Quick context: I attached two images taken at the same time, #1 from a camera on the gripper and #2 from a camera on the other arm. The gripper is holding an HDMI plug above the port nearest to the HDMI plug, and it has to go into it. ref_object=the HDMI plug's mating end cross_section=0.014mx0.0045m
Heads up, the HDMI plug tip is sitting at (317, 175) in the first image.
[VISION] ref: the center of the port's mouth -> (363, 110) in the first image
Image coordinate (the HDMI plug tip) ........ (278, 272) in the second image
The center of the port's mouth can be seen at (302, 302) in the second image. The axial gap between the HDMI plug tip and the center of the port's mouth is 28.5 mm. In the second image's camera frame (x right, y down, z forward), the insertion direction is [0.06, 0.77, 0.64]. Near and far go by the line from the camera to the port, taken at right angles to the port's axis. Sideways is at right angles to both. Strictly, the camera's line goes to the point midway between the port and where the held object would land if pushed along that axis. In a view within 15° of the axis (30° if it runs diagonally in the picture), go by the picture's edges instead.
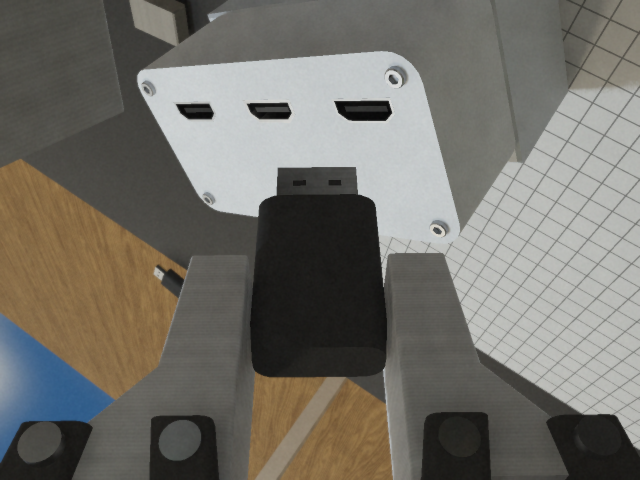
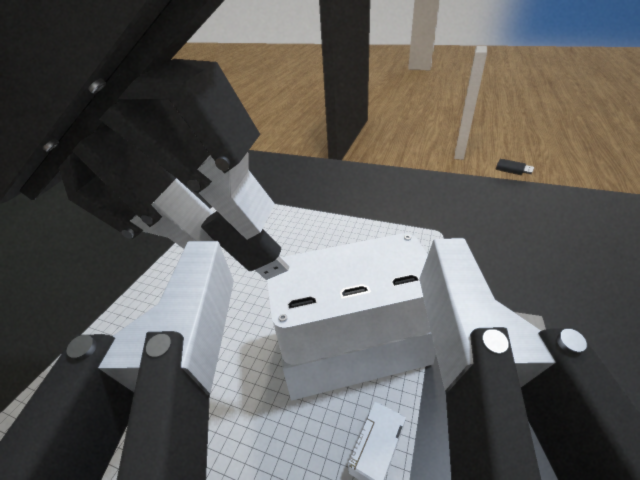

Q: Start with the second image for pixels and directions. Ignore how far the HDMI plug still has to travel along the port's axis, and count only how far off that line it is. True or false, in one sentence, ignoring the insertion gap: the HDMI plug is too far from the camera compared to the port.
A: False, it is not too far from the camera.

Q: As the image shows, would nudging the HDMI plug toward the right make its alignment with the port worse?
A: No

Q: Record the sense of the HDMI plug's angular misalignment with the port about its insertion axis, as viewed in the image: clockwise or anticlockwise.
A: clockwise

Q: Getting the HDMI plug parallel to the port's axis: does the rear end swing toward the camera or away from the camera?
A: toward

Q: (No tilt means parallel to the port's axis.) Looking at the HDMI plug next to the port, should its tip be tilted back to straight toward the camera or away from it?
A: Its tip should be tilted back away from the camera.

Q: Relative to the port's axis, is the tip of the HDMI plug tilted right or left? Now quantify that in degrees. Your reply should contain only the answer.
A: right, 31 degrees
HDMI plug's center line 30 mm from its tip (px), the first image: (318, 313)
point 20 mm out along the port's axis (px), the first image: (313, 163)
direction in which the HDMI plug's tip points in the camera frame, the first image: [-0.01, -0.76, 0.65]
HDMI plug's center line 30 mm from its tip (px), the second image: (231, 227)
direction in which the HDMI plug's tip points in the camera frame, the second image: [0.59, 0.67, 0.44]
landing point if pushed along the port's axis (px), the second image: (286, 311)
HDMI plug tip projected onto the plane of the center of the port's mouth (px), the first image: (392, 95)

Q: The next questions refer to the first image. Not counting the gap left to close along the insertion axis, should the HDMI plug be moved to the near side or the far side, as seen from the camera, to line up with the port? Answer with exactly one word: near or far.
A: far

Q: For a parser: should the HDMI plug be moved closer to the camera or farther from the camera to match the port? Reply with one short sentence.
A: It should be moved farther from the camera.
